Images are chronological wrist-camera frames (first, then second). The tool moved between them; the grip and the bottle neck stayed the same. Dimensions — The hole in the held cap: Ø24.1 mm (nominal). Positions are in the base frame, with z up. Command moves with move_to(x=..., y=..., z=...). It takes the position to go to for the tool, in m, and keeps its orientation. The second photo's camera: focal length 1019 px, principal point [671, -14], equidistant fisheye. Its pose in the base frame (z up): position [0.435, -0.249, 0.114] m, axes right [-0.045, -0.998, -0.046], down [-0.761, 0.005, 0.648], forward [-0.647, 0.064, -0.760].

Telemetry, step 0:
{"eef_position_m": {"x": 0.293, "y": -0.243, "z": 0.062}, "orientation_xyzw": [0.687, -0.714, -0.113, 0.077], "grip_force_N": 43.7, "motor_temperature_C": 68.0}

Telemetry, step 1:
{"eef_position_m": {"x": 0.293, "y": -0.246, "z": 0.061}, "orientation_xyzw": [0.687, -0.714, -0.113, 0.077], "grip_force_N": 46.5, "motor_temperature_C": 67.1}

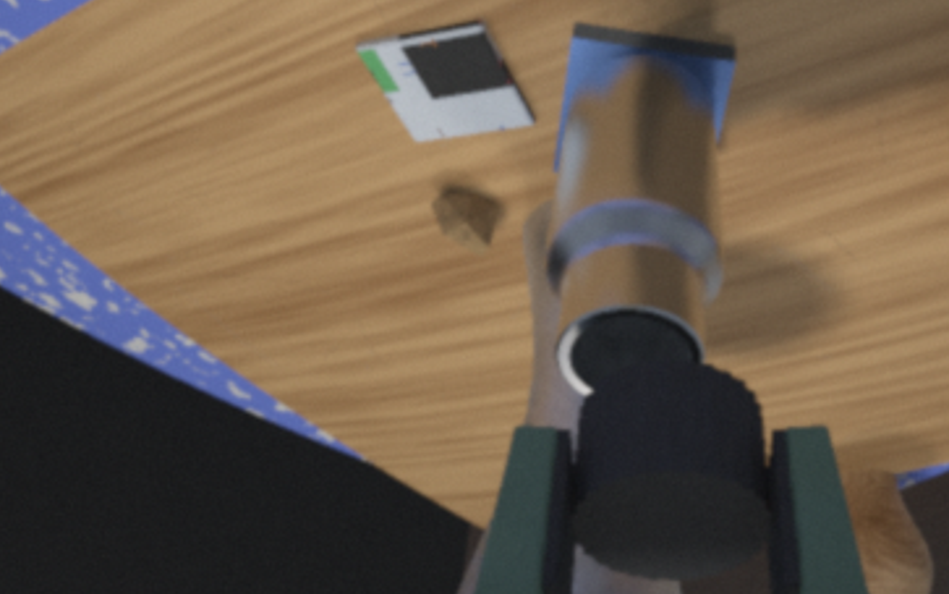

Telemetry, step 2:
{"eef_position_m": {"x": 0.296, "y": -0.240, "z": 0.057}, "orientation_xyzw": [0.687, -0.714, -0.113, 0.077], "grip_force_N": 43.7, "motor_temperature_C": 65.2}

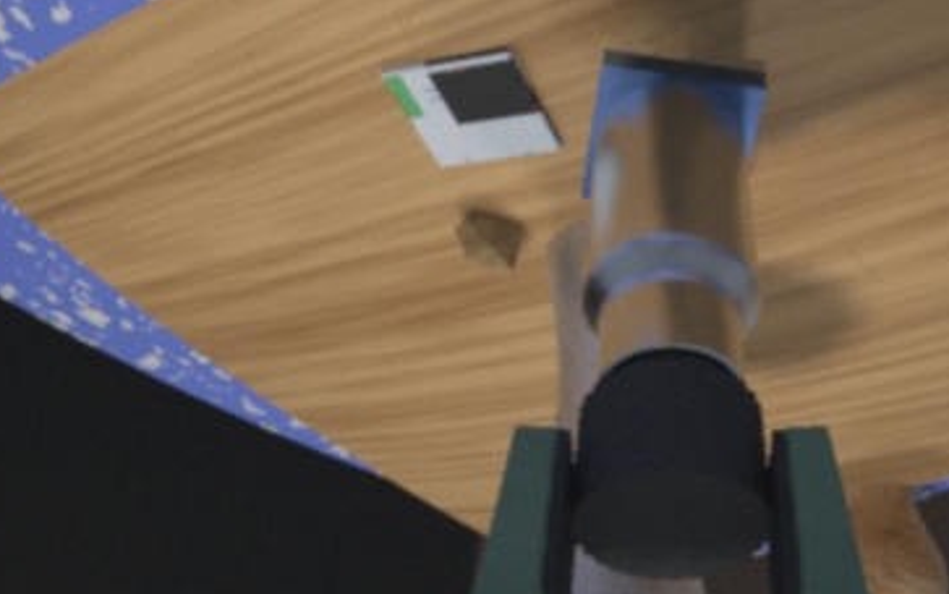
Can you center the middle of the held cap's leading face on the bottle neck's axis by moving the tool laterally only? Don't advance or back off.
move_to(x=0.296, y=-0.240, z=0.057)
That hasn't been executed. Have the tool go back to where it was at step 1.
move_to(x=0.293, y=-0.246, z=0.061)
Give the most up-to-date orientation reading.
[0.687, -0.714, -0.113, 0.077]
